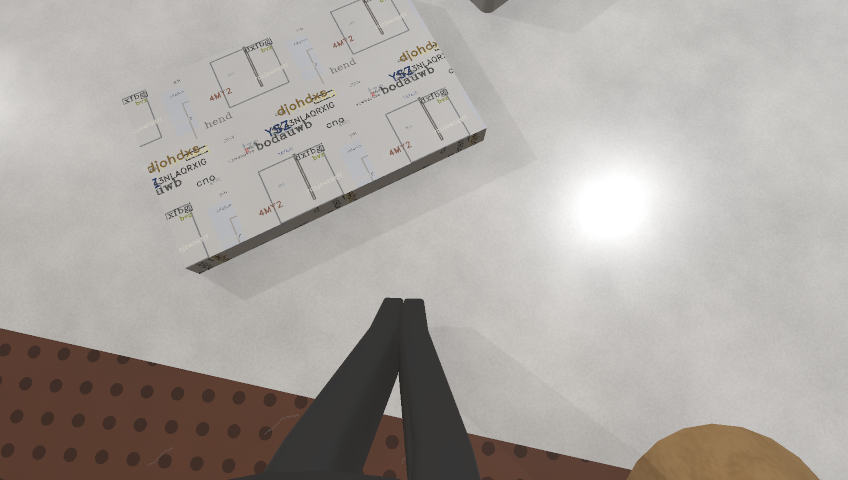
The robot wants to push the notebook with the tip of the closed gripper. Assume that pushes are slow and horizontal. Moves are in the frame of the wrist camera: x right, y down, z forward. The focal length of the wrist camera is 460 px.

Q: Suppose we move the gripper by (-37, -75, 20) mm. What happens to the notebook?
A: It slides along with almost no turn.
